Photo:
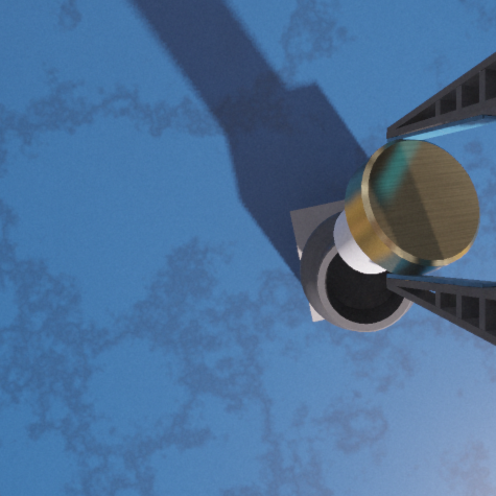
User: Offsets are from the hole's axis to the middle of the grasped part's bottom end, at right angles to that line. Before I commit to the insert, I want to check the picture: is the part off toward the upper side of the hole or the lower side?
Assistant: It's off toward the upper side in the picture.
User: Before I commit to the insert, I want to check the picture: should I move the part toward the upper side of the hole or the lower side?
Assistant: Move it toward the lower side in the picture.
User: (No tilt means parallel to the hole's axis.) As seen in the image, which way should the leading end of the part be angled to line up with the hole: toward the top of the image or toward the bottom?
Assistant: top
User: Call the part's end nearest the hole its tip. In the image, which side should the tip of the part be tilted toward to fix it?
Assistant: Right
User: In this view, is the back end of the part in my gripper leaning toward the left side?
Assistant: No
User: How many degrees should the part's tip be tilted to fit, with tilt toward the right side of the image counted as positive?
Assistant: 24°
